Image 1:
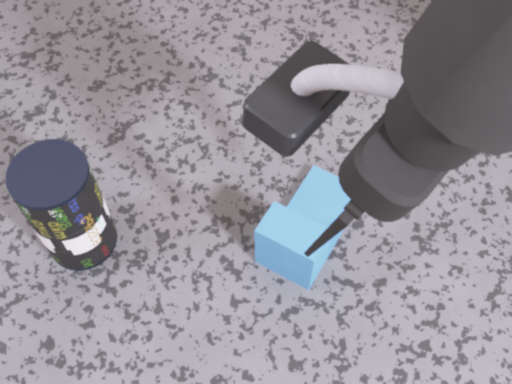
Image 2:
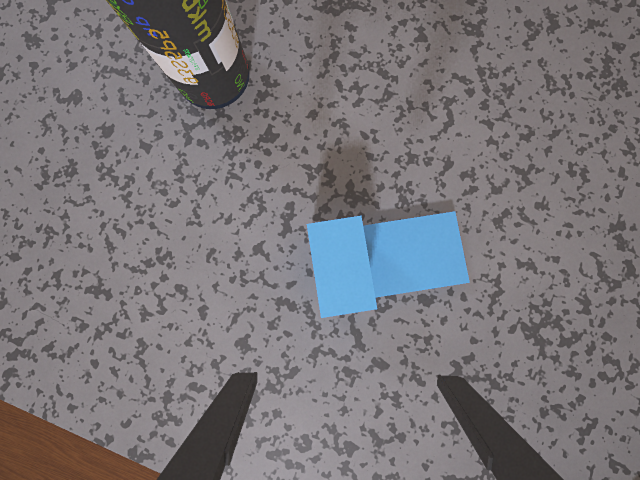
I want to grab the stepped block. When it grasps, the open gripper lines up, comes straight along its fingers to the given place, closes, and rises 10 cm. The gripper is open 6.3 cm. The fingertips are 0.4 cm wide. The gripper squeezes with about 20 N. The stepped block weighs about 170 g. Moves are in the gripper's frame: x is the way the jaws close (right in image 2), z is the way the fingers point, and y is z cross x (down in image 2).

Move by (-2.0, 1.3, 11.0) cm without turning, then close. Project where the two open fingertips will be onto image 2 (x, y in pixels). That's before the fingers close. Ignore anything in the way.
(264, 298) and (349, 299)

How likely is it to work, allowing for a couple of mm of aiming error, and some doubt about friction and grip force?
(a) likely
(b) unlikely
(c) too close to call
b
